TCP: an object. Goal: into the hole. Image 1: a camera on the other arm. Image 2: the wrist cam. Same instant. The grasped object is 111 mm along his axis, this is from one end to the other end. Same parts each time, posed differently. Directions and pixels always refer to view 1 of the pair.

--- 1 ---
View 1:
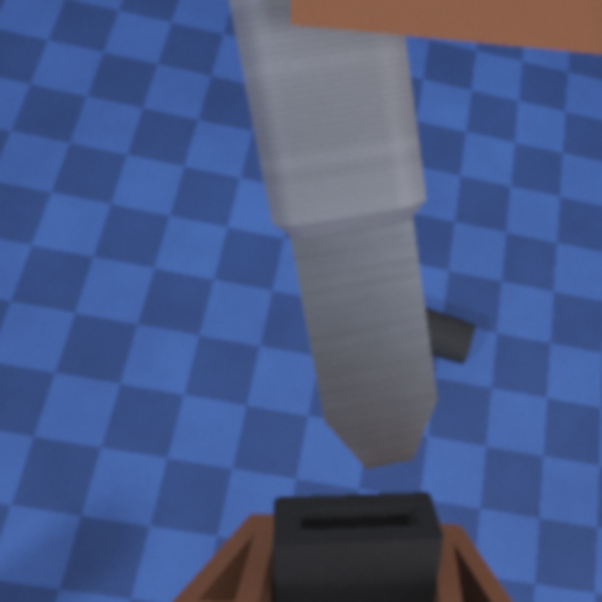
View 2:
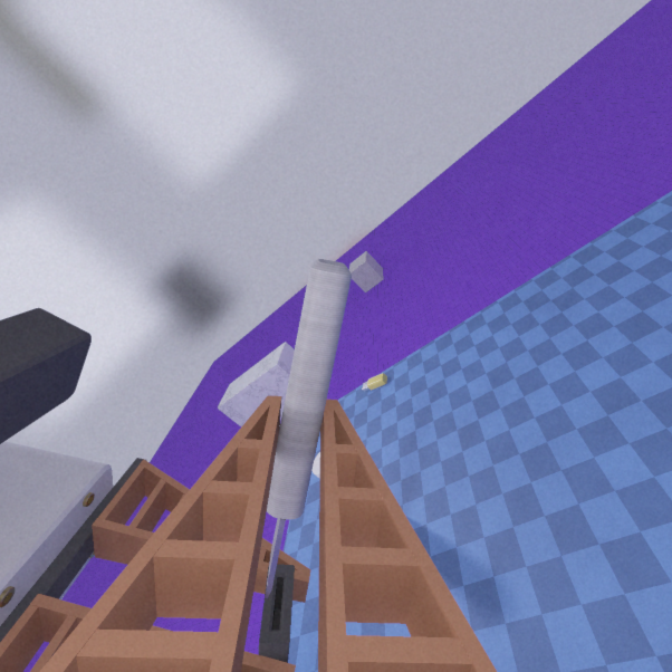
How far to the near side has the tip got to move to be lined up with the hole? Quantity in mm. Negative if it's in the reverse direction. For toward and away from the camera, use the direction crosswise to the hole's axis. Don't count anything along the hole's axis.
-3.2
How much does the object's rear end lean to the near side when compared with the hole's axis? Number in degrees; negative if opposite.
-4
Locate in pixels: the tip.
(389, 463)
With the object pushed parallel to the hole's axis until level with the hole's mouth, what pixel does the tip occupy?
(382, 534)

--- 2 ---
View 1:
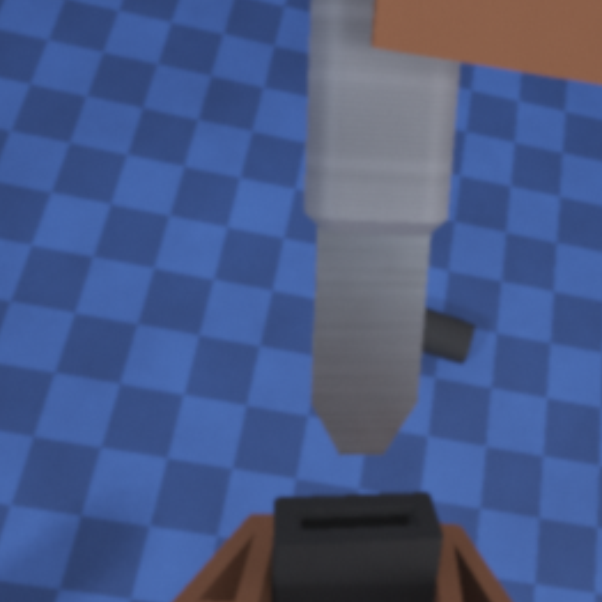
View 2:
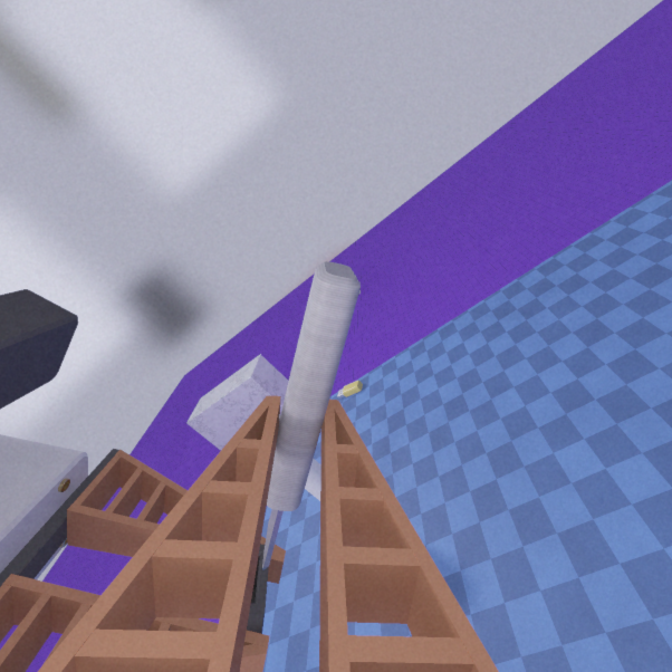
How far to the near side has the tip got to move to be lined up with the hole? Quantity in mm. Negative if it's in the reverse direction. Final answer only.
3.0
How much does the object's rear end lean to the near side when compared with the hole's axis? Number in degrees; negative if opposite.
-6
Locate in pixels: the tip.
(361, 453)
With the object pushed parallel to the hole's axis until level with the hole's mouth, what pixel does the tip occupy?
(357, 503)
